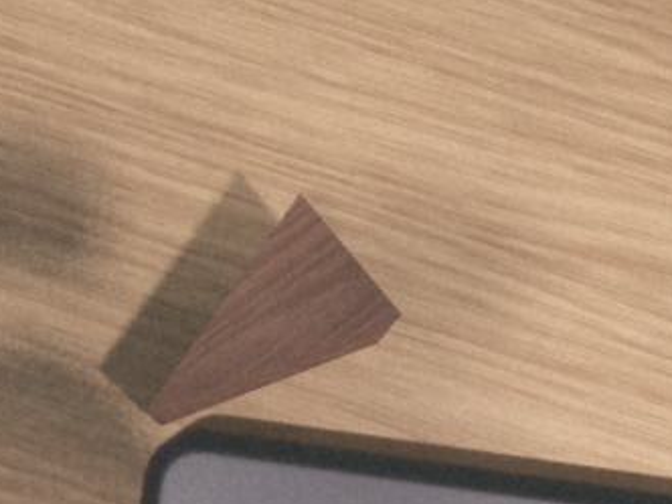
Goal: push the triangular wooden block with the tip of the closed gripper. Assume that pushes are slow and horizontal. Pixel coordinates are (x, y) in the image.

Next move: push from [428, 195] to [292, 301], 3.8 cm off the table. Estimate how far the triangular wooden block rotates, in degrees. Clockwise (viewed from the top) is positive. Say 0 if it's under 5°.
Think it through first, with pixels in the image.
In the image, it goes mostly left.
The center of mass is at [279, 321]. Projected to the push's height, it's at [282, 310].
The push's line passes through the center of mass.
Pushing left, through the center of mass, slides it with almost no turn.
Answer: 0
